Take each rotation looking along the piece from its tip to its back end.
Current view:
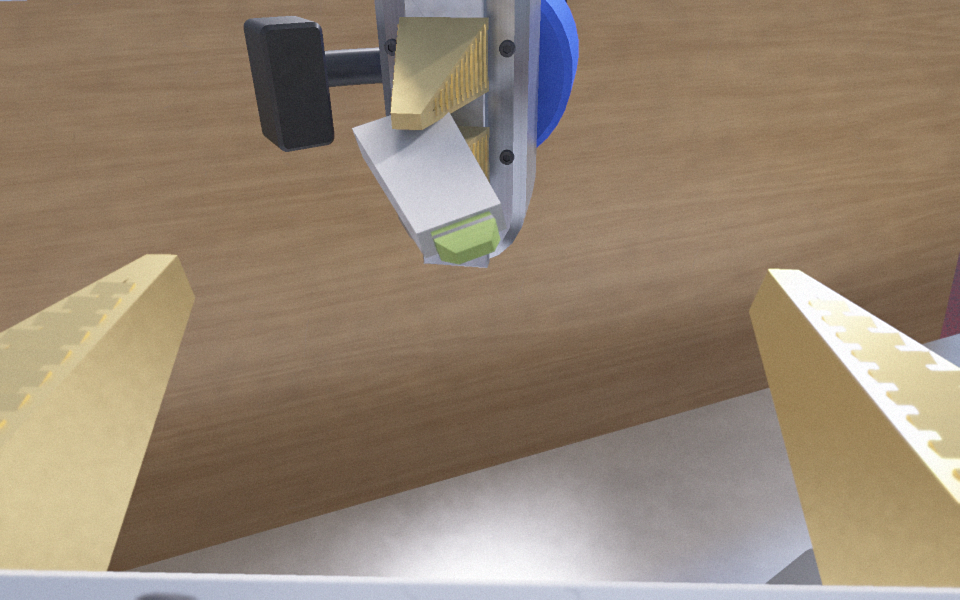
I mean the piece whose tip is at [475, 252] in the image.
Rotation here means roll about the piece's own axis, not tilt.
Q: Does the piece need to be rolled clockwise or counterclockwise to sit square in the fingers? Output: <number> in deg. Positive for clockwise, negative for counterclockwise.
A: 13
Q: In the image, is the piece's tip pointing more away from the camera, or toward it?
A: toward
